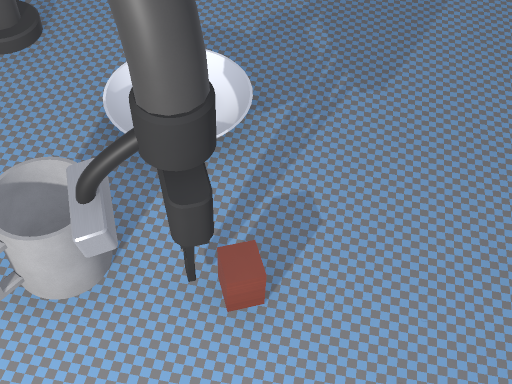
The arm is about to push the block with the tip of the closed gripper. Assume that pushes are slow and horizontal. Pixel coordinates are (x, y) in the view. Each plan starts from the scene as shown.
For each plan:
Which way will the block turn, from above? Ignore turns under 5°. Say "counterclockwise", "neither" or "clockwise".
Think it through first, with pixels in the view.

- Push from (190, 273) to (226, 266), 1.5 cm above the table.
Center of mass: (241, 276)
Looking along the push, its line passes 1.8 cm left of the center of mass.
Pushing on the left turns it clockwise.
Answer: clockwise

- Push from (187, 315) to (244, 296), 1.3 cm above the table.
Center of mass: (241, 276)
Looking along the push, its line passes 1.3 cm right of the center of mass.
Pushing on the right turns it counterclockwise.
Answer: counterclockwise

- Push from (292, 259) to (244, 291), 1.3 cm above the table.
Center of mass: (241, 276)
Looking along the push, its line passes 0.9 cm left of the center of mass.
Pushing on the left turns it clockwise.
Answer: clockwise
